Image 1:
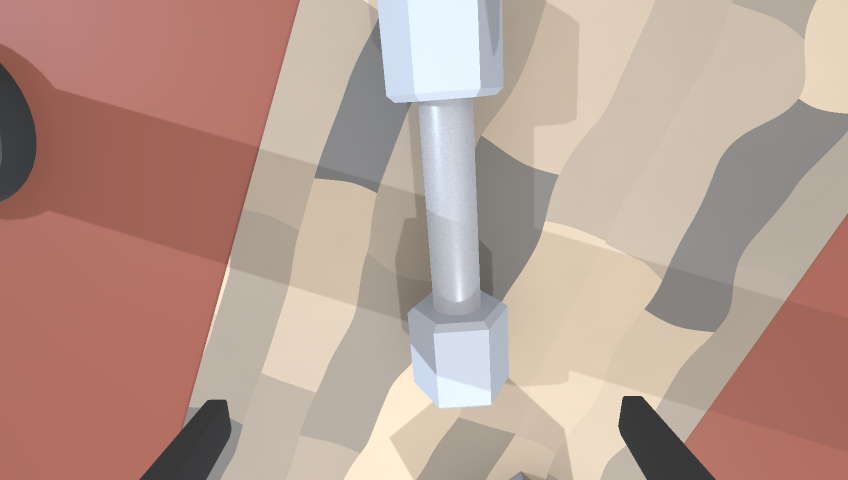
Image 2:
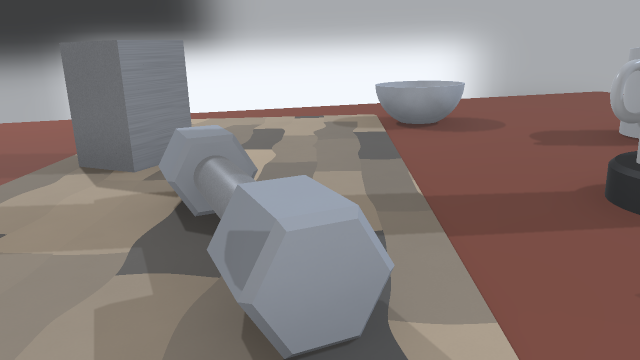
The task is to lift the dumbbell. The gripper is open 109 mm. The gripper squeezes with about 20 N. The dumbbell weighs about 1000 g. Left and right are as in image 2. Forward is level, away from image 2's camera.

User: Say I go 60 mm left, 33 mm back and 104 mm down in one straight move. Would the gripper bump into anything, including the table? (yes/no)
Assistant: yes
